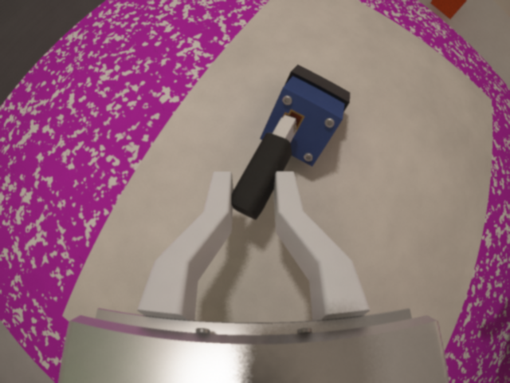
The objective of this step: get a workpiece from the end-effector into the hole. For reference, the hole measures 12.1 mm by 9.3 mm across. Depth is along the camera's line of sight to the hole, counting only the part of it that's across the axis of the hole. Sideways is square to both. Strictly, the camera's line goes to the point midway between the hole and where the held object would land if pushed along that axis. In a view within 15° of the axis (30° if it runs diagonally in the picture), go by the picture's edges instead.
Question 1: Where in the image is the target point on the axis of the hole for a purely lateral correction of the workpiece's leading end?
(290, 126)
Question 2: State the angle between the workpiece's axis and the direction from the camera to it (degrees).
60 deg
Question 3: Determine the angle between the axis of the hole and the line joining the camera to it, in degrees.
27 deg
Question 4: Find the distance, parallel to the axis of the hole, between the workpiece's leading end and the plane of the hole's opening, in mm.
6.3 mm
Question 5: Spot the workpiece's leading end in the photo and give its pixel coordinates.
(290, 122)
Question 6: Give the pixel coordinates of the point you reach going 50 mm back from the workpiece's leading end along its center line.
(248, 199)
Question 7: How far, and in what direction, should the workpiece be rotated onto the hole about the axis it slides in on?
18 degrees clockwise
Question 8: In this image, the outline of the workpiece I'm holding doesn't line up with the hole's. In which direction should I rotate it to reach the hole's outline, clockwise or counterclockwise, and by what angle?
Clockwise, 18°.
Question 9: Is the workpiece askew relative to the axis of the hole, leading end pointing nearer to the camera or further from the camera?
Nearer
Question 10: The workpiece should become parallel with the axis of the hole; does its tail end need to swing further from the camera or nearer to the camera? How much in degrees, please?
Nearer, 33 deg
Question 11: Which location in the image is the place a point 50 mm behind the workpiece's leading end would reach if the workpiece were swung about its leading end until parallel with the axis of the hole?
(264, 171)
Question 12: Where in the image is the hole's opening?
(292, 122)
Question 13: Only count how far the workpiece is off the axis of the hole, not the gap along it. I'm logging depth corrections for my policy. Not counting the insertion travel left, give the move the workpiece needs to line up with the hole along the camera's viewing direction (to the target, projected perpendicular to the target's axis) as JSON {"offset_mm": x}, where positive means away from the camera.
{"offset_mm": 2.3}
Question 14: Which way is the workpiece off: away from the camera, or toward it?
toward
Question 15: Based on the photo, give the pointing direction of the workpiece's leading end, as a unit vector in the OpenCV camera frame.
[0.47, -0.86, 0.22]
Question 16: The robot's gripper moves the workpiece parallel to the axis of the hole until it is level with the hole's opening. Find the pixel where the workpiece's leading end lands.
(293, 118)
